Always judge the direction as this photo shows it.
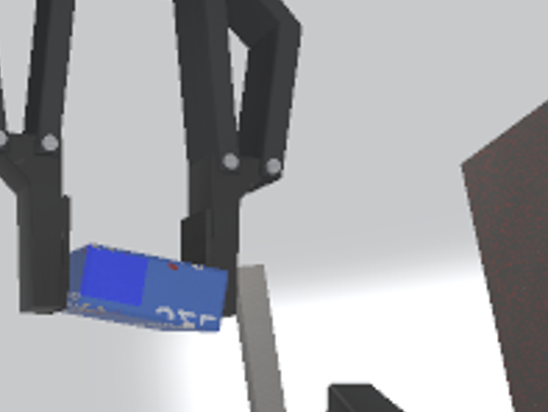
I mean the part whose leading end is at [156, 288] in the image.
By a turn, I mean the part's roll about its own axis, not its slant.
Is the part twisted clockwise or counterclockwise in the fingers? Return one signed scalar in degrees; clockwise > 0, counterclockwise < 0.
8
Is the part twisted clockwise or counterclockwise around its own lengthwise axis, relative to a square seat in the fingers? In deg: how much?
8° clockwise
